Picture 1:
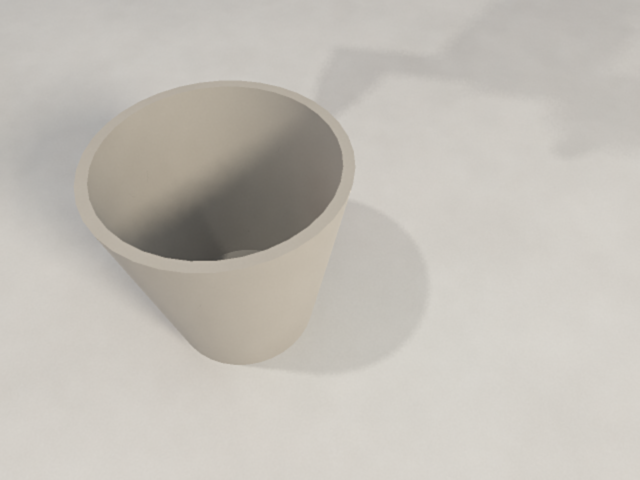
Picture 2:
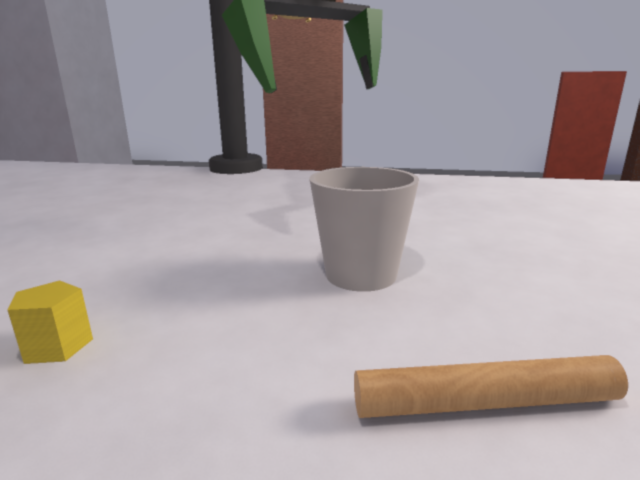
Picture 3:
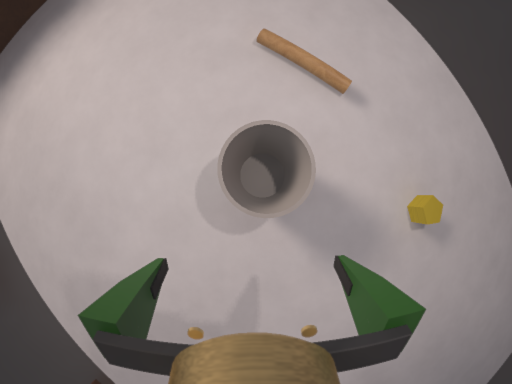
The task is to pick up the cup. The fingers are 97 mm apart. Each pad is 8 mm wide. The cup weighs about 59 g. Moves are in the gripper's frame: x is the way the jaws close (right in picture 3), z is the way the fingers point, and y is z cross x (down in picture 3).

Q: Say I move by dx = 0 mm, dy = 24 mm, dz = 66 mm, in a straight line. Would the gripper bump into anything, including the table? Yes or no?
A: No

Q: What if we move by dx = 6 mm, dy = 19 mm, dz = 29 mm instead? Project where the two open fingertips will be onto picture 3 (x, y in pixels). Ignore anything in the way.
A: (191, 261) and (325, 258)

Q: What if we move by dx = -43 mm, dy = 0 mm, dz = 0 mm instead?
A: (106, 258) and (260, 264)

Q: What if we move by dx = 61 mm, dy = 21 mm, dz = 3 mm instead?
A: (271, 287) and (405, 273)

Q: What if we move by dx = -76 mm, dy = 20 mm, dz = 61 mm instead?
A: (113, 236) and (216, 239)
